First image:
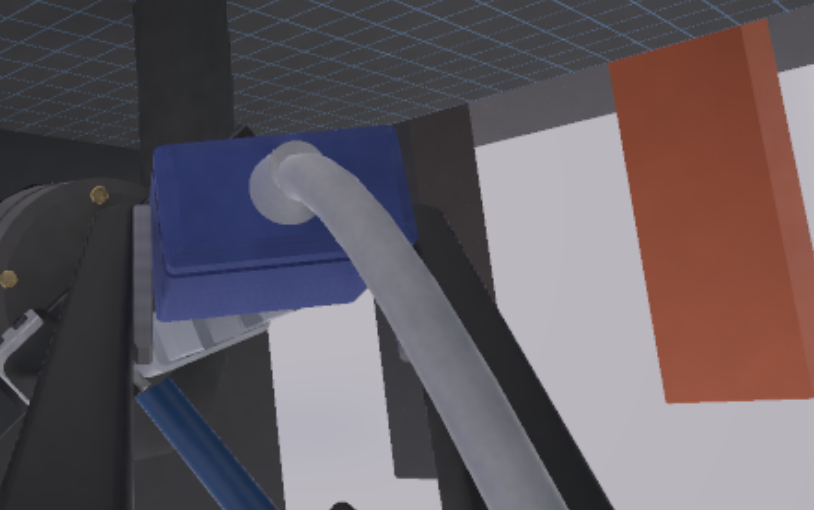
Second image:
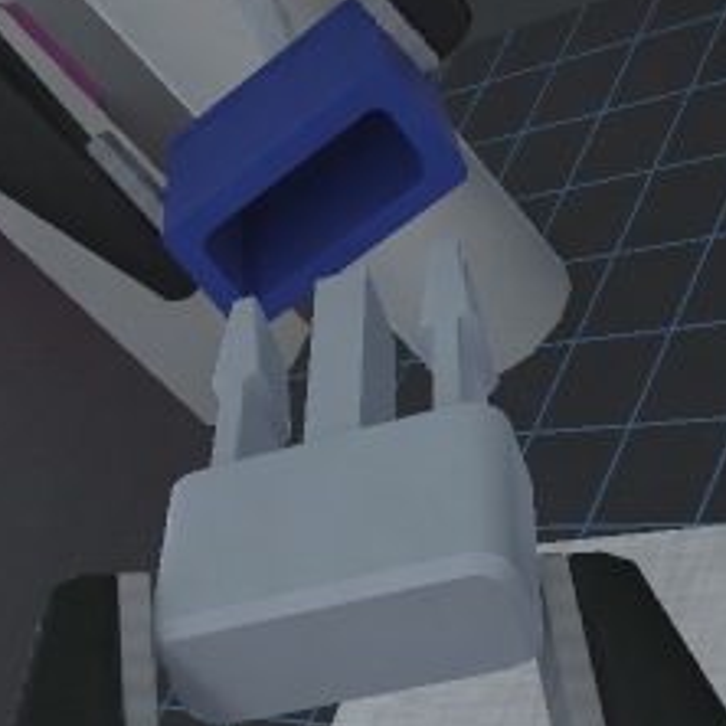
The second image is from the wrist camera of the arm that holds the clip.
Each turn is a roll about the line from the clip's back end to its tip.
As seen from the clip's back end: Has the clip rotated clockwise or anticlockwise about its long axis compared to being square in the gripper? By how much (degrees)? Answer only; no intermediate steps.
anticlockwise, 22.4°
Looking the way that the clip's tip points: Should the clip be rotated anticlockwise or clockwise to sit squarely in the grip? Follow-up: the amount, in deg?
clockwise, 22.4°
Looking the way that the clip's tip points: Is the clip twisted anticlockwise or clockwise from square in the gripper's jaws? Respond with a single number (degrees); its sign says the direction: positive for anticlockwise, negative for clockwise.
22.4
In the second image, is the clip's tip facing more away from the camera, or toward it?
away
